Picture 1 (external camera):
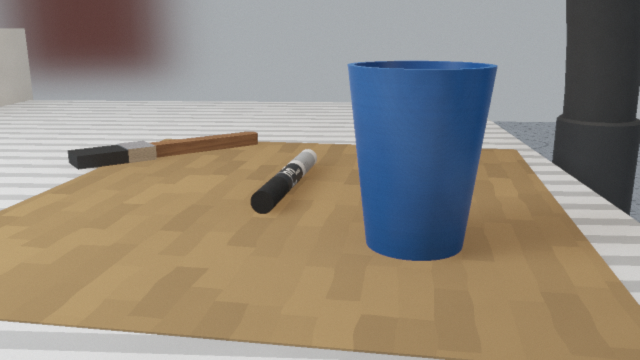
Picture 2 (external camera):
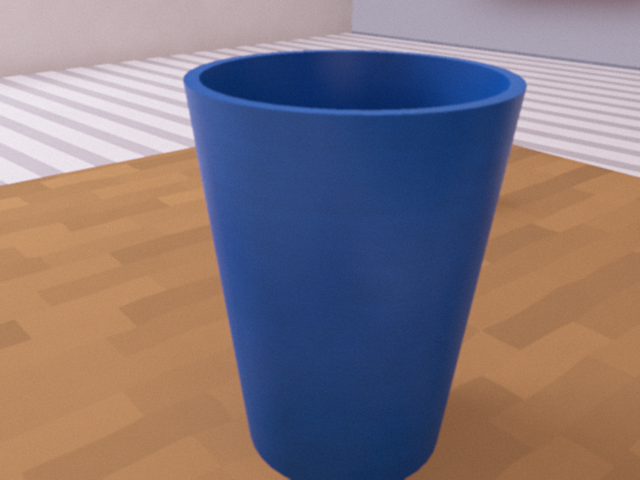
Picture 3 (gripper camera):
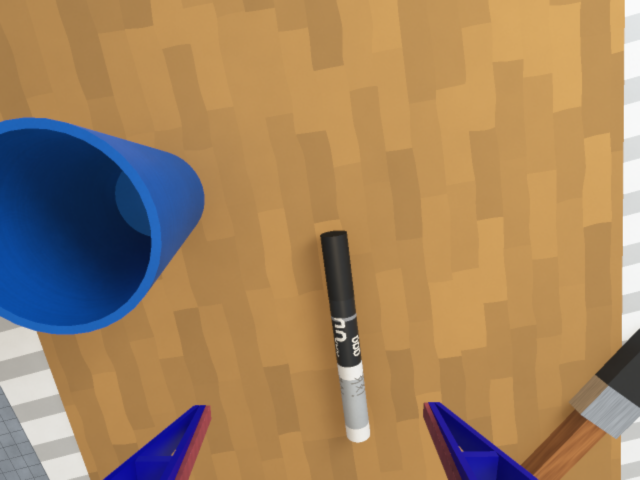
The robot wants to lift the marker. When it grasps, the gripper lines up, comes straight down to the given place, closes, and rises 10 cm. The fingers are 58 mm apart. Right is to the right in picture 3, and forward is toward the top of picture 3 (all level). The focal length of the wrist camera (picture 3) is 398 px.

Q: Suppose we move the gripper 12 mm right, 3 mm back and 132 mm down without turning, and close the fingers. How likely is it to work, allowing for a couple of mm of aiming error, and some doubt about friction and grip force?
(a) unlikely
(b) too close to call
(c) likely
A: b
